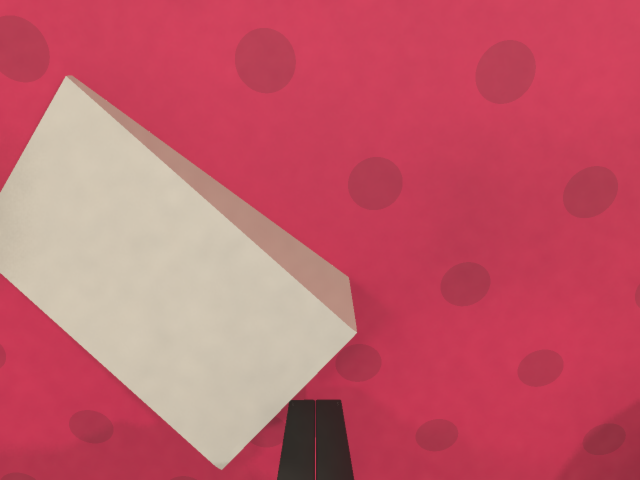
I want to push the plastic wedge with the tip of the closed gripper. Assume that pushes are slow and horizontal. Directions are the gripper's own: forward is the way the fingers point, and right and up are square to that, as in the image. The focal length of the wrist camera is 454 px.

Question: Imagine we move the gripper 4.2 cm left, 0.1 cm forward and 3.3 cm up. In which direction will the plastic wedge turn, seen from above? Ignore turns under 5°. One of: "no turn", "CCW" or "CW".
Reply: CW

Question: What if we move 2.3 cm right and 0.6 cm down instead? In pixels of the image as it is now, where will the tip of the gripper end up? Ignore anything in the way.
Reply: (387, 425)
